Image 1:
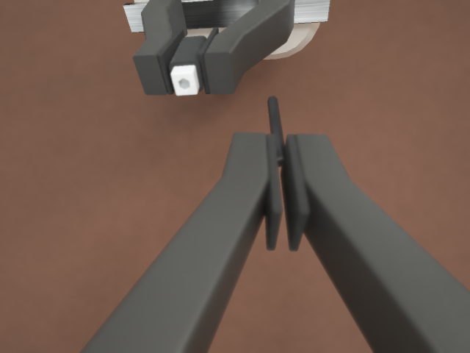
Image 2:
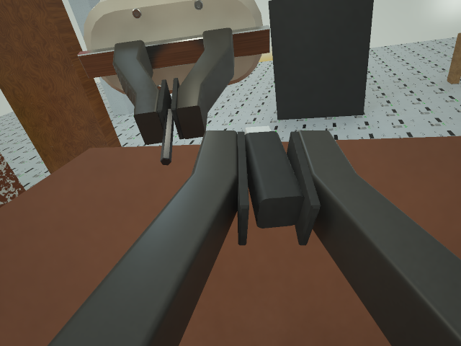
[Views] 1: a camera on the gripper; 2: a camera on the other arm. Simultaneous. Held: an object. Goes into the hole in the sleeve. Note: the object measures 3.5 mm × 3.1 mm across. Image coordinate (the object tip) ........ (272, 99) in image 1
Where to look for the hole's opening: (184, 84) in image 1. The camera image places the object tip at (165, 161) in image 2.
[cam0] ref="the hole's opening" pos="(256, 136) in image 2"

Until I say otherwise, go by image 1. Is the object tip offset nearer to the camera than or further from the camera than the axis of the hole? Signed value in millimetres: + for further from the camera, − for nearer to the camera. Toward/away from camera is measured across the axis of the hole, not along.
+1.7

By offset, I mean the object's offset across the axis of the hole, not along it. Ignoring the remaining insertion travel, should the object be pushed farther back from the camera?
No.

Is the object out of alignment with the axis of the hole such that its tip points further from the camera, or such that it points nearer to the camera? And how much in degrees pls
Nearer, 1 degree

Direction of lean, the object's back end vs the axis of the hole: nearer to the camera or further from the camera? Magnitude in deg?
Further, 1 degree

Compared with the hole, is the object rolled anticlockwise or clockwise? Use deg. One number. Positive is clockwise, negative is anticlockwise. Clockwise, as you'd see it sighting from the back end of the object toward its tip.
+16

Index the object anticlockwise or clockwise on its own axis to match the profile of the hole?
Anticlockwise
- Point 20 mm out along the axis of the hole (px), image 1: (172, 117)
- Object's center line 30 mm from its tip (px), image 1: (279, 158)
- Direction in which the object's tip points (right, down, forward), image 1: [0.03, -0.72, 0.70]
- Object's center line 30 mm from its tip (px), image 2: (170, 114)
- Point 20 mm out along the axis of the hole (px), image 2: (246, 104)
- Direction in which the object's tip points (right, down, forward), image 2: [0.12, 0.67, -0.73]
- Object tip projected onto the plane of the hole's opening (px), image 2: (165, 162)
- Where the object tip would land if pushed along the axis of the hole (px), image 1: (272, 99)

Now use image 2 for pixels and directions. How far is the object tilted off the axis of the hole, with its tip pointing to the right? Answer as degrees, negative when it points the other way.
0
